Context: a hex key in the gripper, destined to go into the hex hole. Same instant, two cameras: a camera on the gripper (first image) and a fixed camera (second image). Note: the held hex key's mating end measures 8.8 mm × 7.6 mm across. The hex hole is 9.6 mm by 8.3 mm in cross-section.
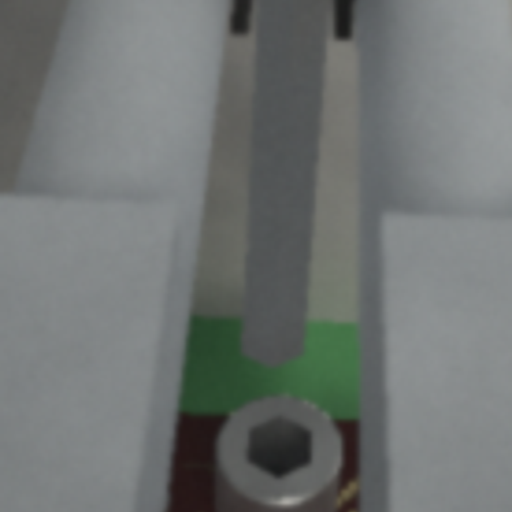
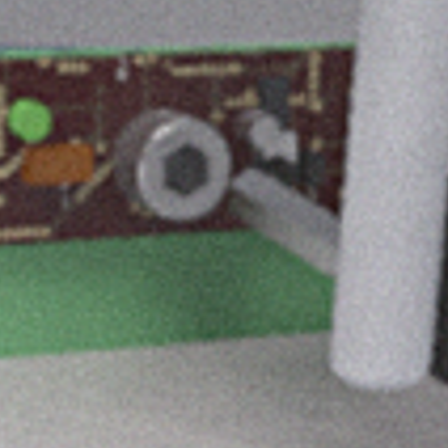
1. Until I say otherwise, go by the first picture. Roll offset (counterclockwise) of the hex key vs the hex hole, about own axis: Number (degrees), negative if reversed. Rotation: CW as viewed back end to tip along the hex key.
1.5

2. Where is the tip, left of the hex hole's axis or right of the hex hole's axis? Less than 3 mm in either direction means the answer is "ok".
ok

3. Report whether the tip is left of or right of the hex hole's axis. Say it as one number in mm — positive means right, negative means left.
-1.7

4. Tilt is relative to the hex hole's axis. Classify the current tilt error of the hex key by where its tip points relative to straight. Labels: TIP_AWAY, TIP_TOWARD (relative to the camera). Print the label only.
TIP_TOWARD

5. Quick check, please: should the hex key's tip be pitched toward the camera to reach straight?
No
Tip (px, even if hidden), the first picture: [272, 343]
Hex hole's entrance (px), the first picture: [279, 446]
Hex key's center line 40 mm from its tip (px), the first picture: [288, 80]
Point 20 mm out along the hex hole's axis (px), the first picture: [286, 344]
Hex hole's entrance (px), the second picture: [186, 170]
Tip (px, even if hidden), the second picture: [248, 194]
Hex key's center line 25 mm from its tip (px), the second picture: [321, 238]
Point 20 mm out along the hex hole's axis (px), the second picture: [239, 193]
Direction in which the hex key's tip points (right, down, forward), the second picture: [-0.41, -0.34, 0.84]
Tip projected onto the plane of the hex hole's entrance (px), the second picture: [195, 172]
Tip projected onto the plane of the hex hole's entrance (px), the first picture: [266, 443]
